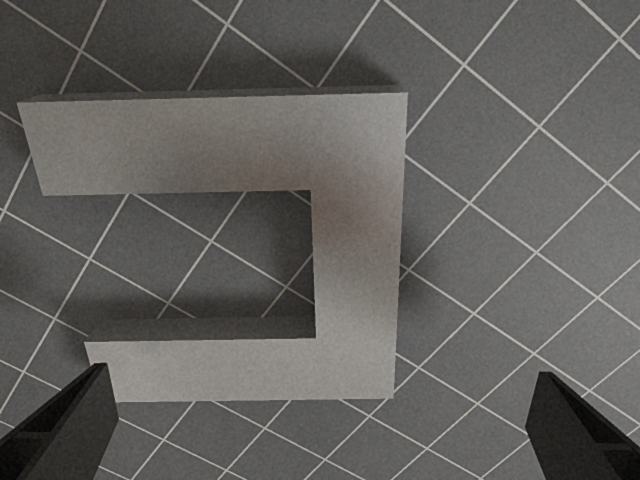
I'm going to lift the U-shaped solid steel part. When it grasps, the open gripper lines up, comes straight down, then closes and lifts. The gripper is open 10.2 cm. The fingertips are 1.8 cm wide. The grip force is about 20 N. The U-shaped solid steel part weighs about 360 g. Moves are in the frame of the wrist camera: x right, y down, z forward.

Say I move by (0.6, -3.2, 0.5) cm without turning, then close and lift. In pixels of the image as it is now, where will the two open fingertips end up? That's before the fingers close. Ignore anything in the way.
(145, 258) and (547, 266)

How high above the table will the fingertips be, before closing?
0.6 cm

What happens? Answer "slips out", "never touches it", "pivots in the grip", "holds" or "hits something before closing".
holds

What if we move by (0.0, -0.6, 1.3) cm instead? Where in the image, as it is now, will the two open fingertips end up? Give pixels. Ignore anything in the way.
(133, 355) and (510, 362)
